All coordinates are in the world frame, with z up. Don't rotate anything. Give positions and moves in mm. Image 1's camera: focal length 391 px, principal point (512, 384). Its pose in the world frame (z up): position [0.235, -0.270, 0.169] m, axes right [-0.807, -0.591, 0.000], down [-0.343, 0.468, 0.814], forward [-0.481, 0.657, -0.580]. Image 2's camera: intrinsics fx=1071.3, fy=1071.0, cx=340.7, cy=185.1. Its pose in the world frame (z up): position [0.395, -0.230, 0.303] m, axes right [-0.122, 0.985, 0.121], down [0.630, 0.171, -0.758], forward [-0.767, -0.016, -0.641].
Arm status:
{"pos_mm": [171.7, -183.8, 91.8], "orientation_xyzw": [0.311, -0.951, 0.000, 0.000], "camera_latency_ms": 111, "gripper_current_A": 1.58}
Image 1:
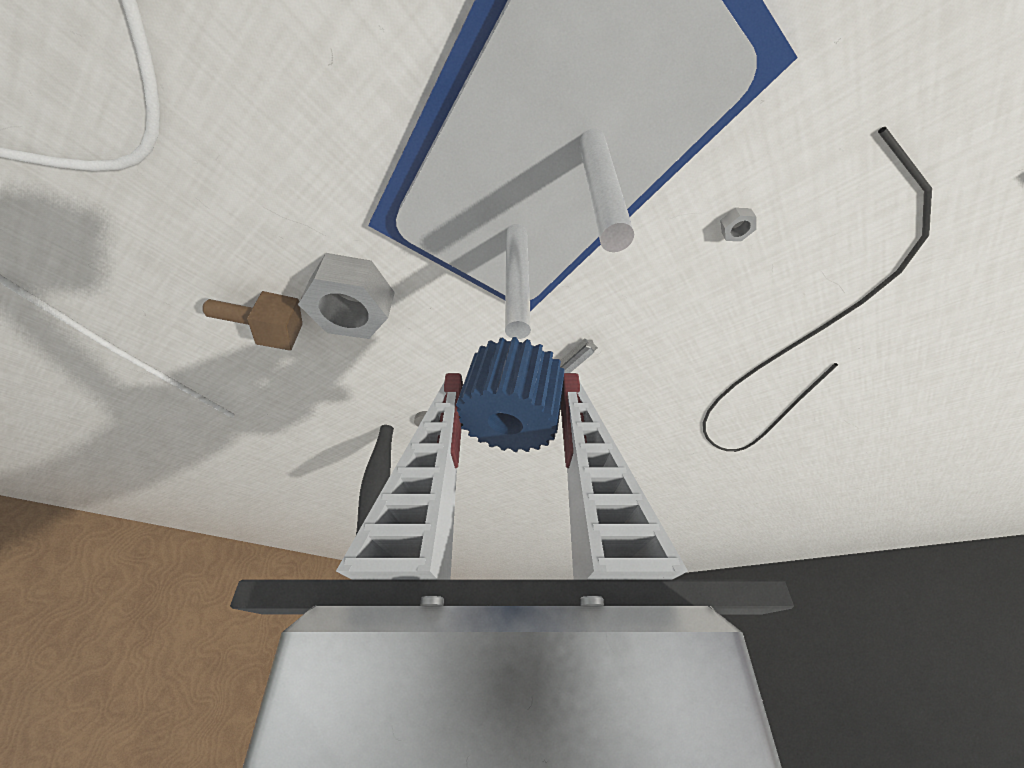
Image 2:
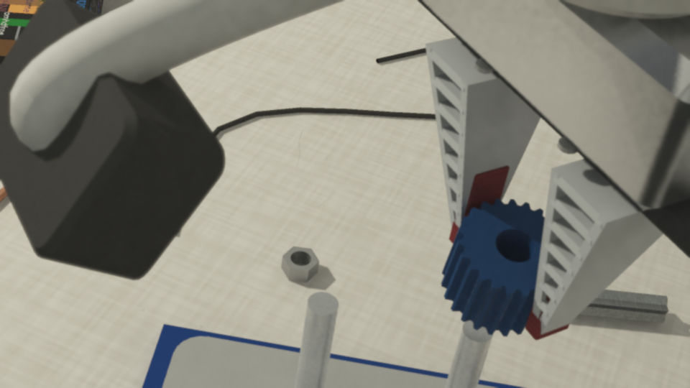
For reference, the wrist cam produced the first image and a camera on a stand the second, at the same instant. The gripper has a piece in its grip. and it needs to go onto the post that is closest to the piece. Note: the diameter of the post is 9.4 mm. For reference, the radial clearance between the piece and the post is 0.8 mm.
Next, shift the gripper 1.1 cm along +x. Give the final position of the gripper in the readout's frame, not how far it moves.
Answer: [182.7, -183.8, 91.8]
